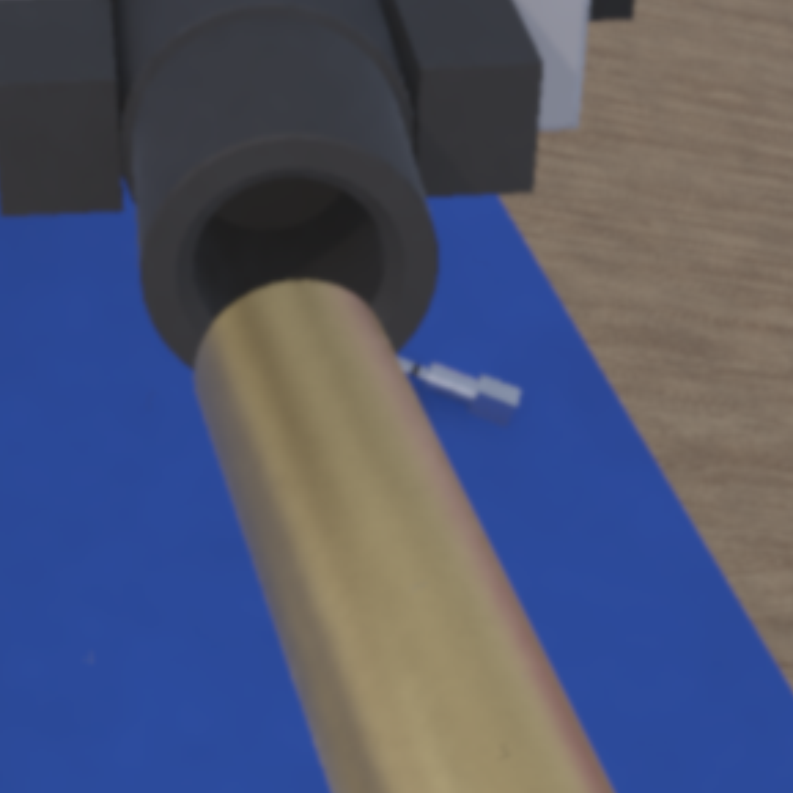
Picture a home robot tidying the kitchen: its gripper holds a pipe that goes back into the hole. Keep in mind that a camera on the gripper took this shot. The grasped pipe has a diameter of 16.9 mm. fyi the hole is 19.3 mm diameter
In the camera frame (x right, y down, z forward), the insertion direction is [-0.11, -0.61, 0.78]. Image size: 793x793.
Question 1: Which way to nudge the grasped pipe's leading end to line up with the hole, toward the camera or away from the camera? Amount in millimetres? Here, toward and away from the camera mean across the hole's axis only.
Away, 6.9 mm
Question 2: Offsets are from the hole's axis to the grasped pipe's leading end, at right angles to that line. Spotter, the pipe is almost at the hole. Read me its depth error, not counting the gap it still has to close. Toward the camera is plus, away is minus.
+6.9 mm
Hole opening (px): (291, 274)
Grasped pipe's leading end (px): (291, 367)
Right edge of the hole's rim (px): (386, 257)
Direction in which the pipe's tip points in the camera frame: [-0.24, -0.60, 0.77]
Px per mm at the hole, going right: 10.1
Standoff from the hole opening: 27.9 mm
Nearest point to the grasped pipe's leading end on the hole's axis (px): (319, 431)
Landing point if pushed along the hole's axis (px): (265, 214)
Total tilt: 7°
